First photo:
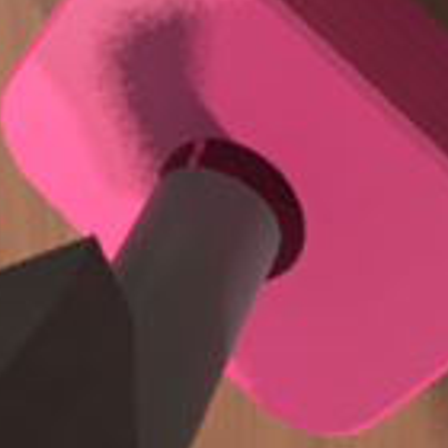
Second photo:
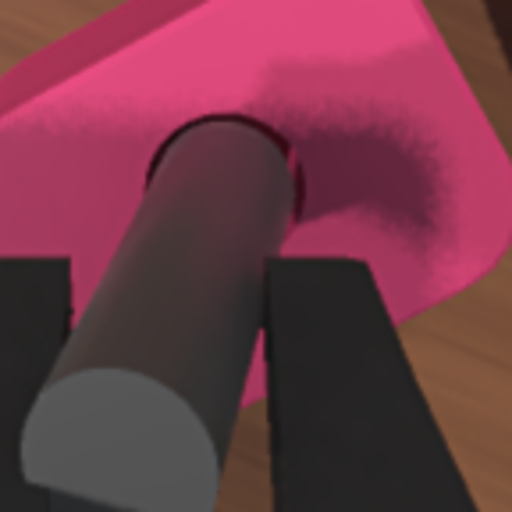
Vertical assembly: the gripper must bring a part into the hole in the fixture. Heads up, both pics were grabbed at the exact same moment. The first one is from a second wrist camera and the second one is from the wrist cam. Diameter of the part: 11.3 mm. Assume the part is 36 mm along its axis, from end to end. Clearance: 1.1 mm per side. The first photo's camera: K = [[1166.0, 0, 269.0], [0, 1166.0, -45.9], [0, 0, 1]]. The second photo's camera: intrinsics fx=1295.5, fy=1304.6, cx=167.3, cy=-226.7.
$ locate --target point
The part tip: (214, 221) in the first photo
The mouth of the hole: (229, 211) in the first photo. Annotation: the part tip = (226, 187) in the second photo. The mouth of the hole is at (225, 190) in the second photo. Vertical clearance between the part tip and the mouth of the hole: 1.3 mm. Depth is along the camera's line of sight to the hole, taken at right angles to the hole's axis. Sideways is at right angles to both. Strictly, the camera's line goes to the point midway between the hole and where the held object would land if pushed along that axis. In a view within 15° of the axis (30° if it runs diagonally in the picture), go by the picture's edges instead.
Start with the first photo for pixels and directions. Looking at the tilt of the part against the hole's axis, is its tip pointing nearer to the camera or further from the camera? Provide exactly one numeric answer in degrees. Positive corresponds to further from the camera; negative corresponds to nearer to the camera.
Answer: -6
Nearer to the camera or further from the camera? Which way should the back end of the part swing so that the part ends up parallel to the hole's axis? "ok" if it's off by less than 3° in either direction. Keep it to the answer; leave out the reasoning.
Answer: Nearer
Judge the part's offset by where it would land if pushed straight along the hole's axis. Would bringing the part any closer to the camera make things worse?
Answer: No
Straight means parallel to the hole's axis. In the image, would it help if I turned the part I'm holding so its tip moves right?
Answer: Yes
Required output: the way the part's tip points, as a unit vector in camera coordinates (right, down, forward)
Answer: [0.32, -0.52, 0.80]
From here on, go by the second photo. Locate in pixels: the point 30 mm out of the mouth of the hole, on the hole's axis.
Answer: (246, 403)
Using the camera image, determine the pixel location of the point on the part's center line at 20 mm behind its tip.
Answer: (177, 313)
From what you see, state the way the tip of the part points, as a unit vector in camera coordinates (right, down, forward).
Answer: [0.21, -0.12, 0.97]
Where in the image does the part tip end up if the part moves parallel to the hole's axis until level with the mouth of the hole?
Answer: (225, 180)
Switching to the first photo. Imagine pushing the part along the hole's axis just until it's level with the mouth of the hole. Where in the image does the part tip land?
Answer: (221, 212)
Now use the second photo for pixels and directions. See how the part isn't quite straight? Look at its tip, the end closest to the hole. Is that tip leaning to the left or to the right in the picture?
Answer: Right
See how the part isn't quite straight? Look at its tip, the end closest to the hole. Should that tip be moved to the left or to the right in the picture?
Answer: Left
